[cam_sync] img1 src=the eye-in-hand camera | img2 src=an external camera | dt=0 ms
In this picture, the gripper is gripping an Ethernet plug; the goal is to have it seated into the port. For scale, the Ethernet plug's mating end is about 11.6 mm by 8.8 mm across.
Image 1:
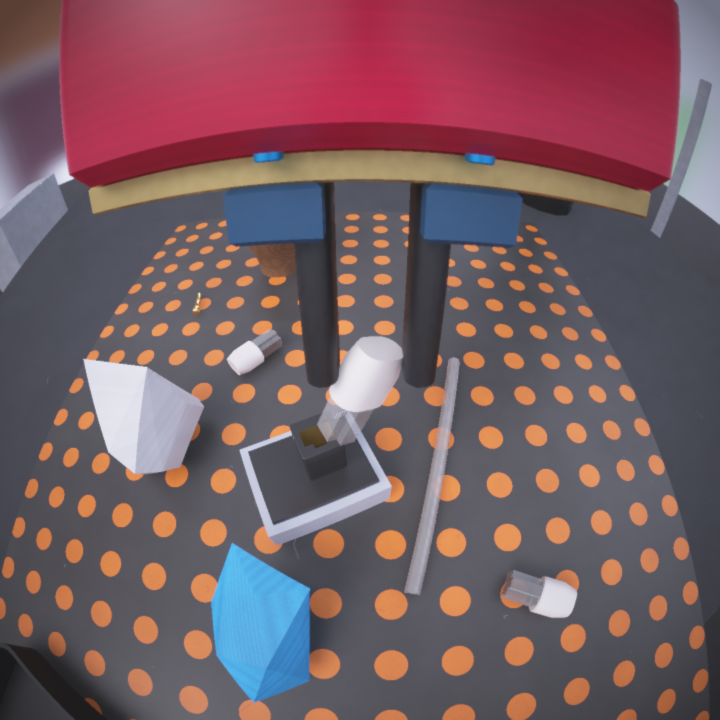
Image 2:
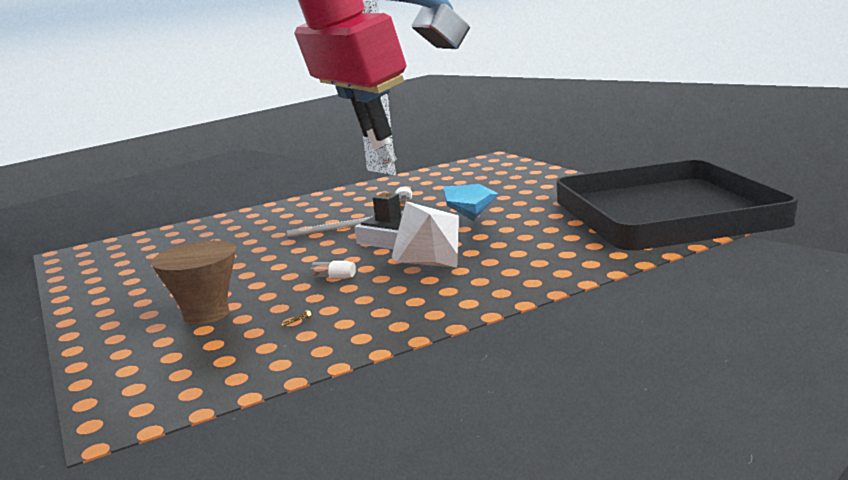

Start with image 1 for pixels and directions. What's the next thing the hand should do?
Swing the Ethernet plug's rear end 24 degrees left and 7 degrees towards the camera, pivoting on its tip. Twist it 5 degrees clockwise, as seen from its rear end. Shift the Ethernet plug 0.0074 m left and 0.0142 m away from the camera. Then guide it straight in.
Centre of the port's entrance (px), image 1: [316, 433]
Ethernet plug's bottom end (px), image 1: [338, 430]
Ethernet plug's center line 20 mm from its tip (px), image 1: [363, 383]
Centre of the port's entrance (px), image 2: [385, 195]
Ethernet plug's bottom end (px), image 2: [390, 162]
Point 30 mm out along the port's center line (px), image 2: [381, 160]
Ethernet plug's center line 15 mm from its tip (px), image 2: [382, 146]
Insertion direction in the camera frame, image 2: [0.09, 0.94, 0.33]
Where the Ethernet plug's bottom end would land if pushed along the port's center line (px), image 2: [393, 190]
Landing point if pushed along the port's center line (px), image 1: [342, 463]

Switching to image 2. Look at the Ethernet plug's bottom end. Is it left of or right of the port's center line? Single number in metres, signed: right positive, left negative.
0.0067

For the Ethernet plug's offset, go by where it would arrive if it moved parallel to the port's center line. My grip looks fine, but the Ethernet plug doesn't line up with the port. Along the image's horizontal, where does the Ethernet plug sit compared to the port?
To the right of it.
